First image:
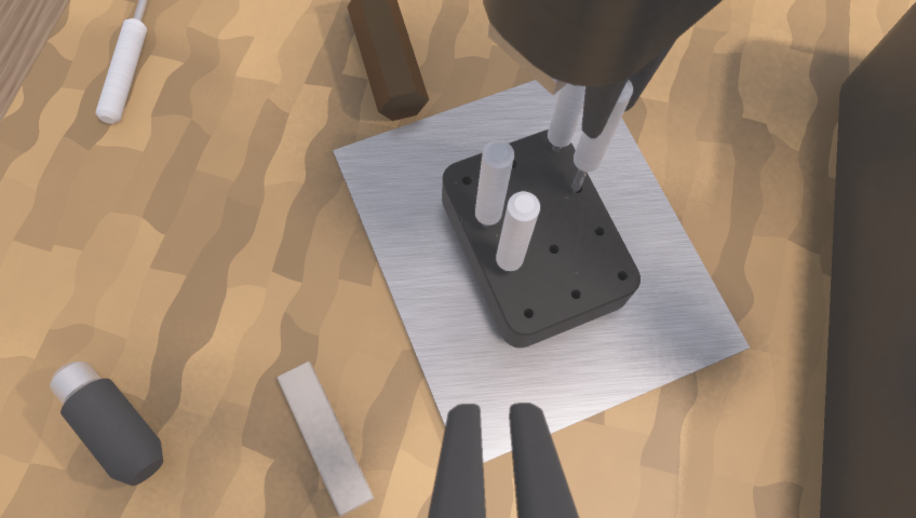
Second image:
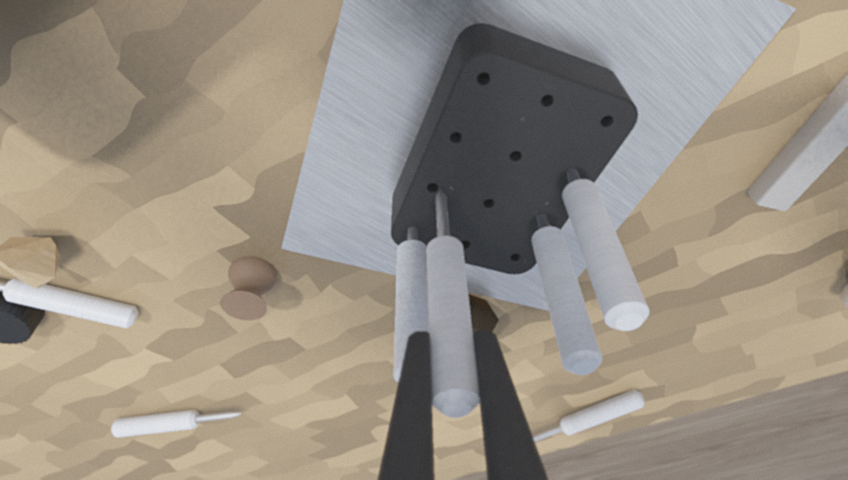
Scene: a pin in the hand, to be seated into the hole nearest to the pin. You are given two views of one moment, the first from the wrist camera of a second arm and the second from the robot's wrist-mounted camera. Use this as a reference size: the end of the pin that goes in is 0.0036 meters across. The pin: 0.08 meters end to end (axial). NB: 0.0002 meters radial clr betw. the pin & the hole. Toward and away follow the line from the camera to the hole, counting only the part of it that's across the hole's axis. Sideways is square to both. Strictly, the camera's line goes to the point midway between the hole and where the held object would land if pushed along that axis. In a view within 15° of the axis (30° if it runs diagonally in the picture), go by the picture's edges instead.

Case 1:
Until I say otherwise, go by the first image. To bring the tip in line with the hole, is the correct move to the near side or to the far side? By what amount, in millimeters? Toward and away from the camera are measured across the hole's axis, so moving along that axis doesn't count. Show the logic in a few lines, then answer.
The first image: tip at x=573, y=192, hole at x=577, y=188
The second image: tip at x=440, y=187, hole at x=432, y=187
Let g be the gap along the axis, d the offset away from the first image's camera, and s the offset to the right in the first image
s ≈ -0.9 mm
In the first image it looks -2.0 mm out along the axis: 0.46 g + 0.89 d = -2.0
In the second image it looks 2.5 mm across the axis (right is positive): -0.93 d - 0.37 s = 2.5
Solving: g = 0.2 mm, d = -2.3 mm
So: Far side, 2.3 mm
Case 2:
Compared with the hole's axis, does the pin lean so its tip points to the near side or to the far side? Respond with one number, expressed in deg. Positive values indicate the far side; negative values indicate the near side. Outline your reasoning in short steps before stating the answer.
Tip at x=573, y=192
30 mm back along its center line: x=587, y=158
If it were straight, that would be at x=587, y=158
The difference has a component of 0.3 px to the near side
At about 2.36 px/mm, that's 0.3 / 2.36 = 0.1 mm
Its rear end leans asin(0.1 / 30) = 0° that way
So: 0
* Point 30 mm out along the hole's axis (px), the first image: x=591, y=154
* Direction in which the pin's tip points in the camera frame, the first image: [-0.03, 0.34, 0.94]
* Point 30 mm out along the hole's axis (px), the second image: x=435, y=250
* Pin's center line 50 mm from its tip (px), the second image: x=448, y=304
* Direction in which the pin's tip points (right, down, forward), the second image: [-0.03, -0.67, 0.74]
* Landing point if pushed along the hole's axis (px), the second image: x=440, y=187
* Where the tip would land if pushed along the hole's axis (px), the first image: x=573, y=192
